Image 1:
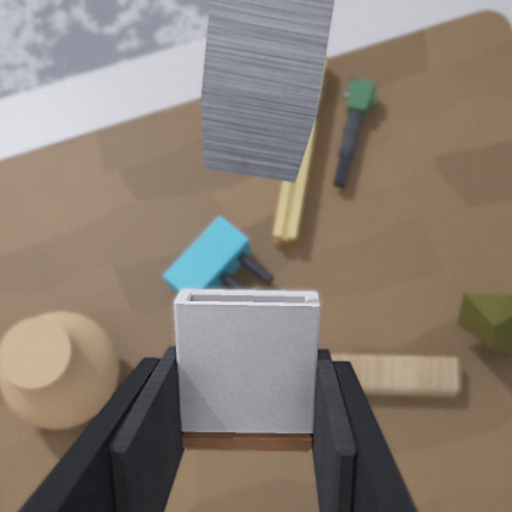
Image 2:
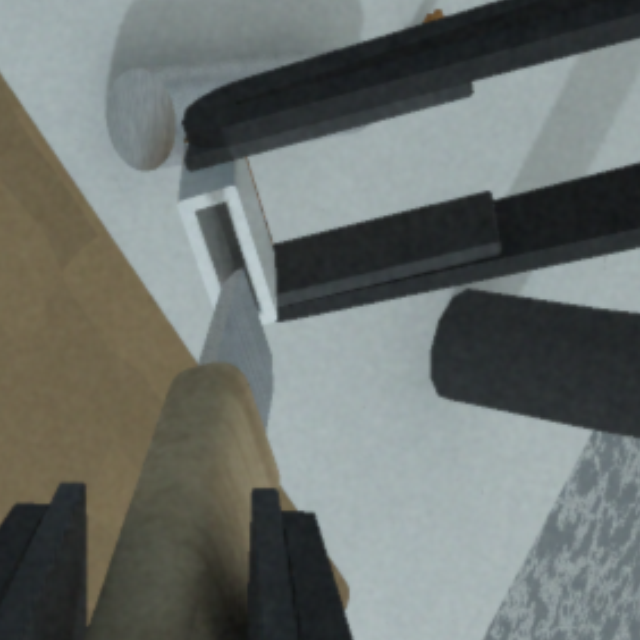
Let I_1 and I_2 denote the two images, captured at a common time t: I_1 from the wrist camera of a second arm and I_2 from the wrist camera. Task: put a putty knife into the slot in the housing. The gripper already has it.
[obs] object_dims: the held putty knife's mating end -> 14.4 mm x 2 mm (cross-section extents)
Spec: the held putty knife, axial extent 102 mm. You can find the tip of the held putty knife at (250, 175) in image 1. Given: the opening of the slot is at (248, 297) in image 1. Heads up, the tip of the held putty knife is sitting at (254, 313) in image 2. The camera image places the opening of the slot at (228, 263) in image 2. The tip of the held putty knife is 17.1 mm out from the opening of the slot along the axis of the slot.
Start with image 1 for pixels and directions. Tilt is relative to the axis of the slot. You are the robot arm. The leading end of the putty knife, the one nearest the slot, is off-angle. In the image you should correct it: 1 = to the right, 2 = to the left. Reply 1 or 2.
1
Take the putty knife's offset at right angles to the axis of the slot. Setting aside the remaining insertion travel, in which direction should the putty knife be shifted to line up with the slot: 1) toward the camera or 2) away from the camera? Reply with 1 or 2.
2
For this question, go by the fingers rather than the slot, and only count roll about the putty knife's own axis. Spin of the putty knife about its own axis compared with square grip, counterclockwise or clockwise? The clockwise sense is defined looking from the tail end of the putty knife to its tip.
Counterclockwise
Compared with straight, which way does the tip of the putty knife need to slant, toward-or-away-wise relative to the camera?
Away from the camera
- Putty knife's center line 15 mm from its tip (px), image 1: (267, 44)
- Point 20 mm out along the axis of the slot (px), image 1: (247, 149)
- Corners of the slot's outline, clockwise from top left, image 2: (194, 211), (225, 202), (261, 312), (231, 320)
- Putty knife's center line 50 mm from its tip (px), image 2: (207, 515)
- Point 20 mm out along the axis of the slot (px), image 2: (227, 336)
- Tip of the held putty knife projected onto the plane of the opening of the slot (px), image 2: (253, 252)
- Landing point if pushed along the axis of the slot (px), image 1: (250, 304)
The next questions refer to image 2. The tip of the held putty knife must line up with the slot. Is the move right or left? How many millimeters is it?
Left, 3 mm
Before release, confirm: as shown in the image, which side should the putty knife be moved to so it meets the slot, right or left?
Left
